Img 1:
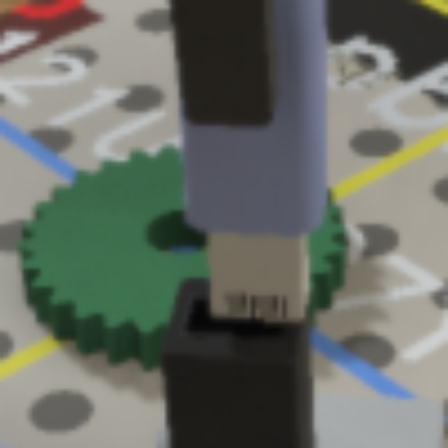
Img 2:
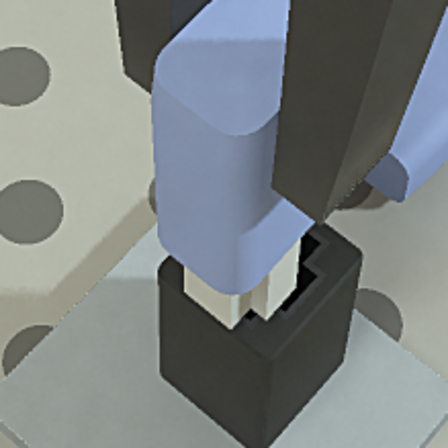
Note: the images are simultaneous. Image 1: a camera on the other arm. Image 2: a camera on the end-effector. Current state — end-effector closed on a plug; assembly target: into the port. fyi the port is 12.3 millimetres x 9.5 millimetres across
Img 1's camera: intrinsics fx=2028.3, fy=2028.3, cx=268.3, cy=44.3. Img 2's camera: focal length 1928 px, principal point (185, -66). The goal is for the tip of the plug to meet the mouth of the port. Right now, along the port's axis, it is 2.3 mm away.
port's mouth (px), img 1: (236, 317)
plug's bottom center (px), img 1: (260, 304)
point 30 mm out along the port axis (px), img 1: (223, 119)
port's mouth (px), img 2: (260, 261)
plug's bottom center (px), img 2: (242, 274)
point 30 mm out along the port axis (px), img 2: (271, 132)
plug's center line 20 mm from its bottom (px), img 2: (245, 193)
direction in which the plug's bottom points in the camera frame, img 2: [0.01, 0.55, 0.83]
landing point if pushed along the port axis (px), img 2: (241, 282)
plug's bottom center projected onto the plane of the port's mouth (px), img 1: (261, 318)
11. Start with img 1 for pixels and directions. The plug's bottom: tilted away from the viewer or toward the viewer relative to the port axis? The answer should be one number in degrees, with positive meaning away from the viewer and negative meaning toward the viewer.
0
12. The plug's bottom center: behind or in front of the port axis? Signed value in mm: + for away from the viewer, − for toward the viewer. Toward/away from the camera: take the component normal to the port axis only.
-1
